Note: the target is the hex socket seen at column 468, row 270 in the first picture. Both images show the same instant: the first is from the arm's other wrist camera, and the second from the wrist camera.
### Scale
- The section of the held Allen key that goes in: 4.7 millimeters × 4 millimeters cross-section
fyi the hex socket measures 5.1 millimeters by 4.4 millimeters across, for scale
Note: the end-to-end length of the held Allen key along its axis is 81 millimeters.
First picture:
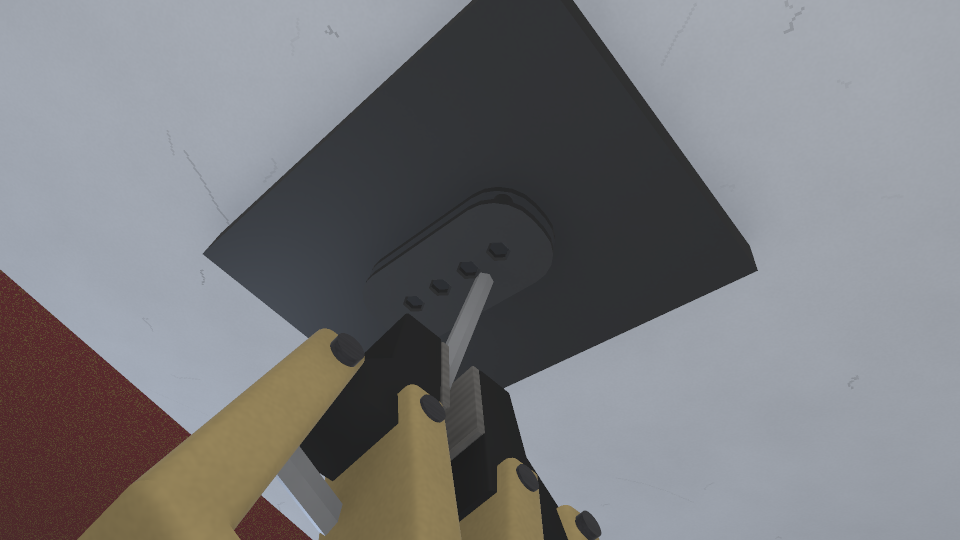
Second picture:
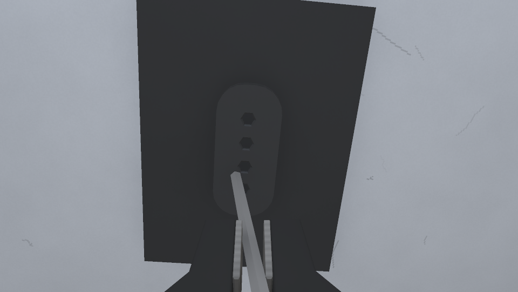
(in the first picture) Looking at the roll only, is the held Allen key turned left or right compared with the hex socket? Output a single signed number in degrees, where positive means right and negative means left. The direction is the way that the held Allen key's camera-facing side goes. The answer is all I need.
14
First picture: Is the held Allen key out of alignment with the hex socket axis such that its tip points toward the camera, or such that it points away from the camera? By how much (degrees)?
Away, 7°
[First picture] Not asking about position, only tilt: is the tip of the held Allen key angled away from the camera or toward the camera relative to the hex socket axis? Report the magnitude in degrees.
Away, 7°
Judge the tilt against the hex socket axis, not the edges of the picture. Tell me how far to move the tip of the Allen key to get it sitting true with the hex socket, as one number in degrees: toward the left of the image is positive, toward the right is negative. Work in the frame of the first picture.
5°
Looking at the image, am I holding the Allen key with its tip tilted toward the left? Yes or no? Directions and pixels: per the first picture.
No
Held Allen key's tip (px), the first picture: [484, 279]
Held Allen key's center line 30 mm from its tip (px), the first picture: [453, 351]
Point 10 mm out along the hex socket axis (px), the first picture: [461, 295]
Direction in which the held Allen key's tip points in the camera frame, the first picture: [0.21, -0.49, 0.84]
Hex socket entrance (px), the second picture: [244, 167]
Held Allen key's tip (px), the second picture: [235, 175]
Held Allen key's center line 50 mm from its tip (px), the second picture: [252, 257]
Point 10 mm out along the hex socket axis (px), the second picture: [244, 176]
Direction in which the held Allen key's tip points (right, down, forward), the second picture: [-0.16, -0.36, 0.92]
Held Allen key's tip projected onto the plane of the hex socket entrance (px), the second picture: [236, 173]
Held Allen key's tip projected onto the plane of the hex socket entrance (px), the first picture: [486, 273]
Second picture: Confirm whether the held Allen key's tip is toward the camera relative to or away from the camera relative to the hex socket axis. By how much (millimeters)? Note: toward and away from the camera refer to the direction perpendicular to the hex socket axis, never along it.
Away, 3 mm
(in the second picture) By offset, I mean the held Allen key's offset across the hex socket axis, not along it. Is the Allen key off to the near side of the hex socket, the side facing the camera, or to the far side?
far
